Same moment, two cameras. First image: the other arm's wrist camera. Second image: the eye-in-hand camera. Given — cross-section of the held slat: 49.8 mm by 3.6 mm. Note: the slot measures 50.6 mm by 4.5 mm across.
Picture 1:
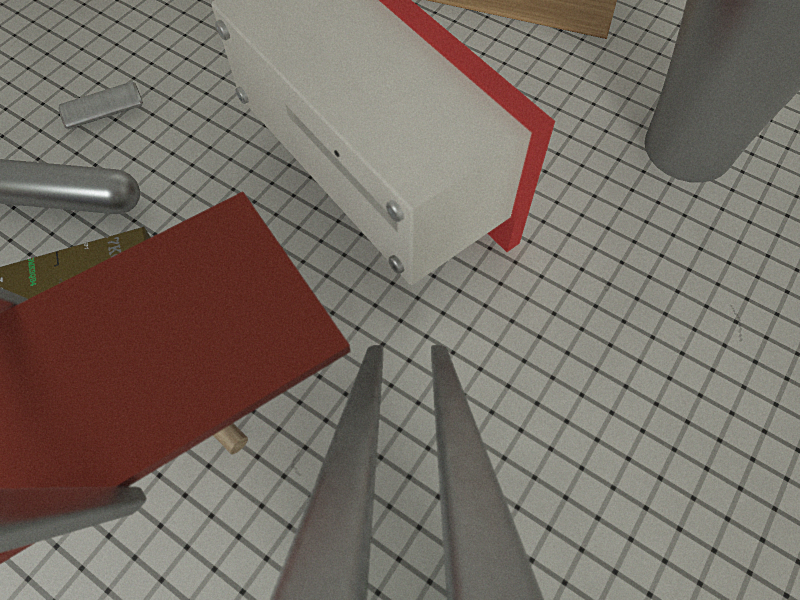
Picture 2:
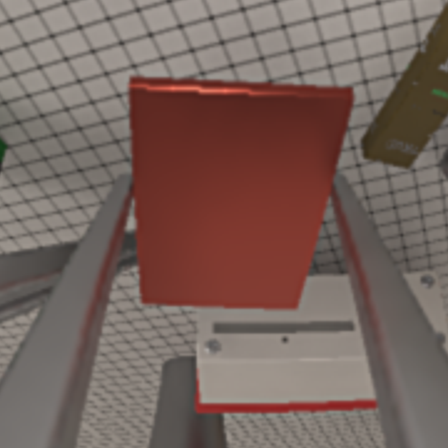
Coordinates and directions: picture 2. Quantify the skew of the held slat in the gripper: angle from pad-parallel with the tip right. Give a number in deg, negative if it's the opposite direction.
-4
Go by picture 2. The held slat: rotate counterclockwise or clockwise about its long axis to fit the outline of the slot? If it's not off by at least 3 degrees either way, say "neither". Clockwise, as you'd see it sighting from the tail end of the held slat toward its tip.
neither
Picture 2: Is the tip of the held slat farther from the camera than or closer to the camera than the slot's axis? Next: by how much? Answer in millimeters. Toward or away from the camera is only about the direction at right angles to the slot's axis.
Closer, 8 mm
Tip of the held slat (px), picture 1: (294, 267)
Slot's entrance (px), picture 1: (339, 165)
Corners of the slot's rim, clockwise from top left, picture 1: (285, 104), (397, 222), (397, 232), (288, 116)
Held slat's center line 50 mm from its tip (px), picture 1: (90, 379)
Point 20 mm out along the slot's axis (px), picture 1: (276, 203)
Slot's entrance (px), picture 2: (284, 327)
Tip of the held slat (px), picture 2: (219, 303)
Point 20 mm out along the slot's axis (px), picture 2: (287, 298)
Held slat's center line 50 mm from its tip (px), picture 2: (229, 205)
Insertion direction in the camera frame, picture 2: [0.01, 0.72, 0.70]
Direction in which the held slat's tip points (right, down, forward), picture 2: [-0.06, 0.71, 0.70]
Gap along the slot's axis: 28 mm
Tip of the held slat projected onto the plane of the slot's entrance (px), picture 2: (220, 344)
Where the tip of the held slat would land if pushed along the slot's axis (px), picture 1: (390, 205)
